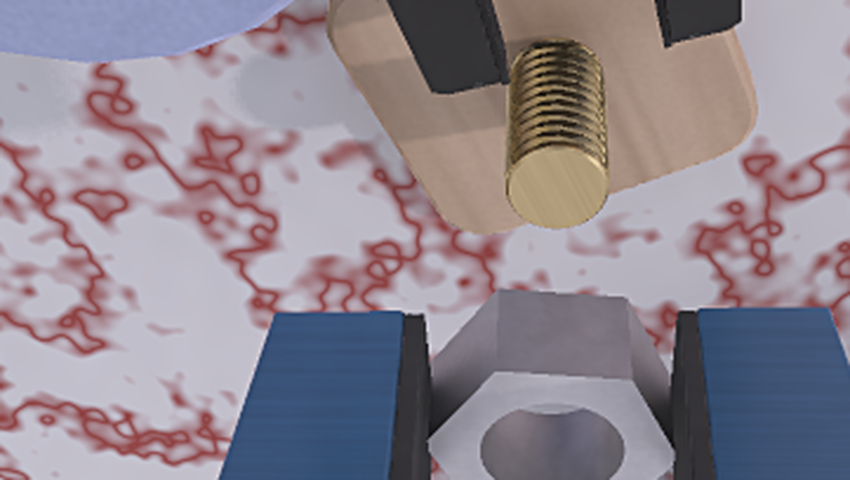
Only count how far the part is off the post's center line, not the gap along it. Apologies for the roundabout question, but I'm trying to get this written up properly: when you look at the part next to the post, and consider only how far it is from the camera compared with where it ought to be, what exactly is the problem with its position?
It's too close to the camera
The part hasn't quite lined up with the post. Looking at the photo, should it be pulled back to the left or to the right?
It should be pulled back to the right.
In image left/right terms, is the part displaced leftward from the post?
Yes
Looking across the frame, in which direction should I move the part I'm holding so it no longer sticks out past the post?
To the right.
